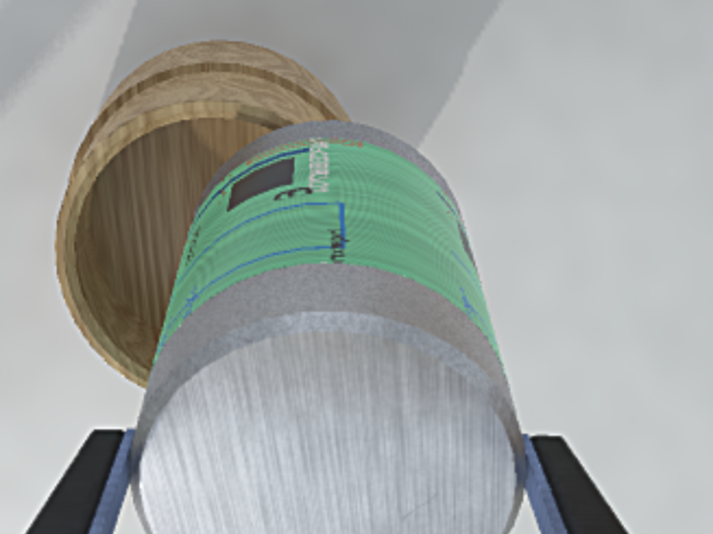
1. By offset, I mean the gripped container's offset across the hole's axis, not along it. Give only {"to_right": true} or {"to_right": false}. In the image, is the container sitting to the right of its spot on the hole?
{"to_right": true}

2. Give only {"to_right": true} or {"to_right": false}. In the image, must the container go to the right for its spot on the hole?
{"to_right": false}

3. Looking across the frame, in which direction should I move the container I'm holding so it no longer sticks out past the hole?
To the left.

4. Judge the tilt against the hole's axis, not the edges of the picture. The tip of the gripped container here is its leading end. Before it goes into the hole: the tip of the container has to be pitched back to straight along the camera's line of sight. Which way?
Away from the lens

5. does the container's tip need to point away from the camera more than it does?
yes

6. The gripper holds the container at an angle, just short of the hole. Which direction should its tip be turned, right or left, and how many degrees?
Left, 3 degrees

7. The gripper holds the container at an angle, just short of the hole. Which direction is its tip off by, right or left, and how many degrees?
Right, 3 degrees

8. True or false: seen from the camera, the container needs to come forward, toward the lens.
False

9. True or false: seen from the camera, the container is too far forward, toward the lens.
True

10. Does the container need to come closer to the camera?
No.
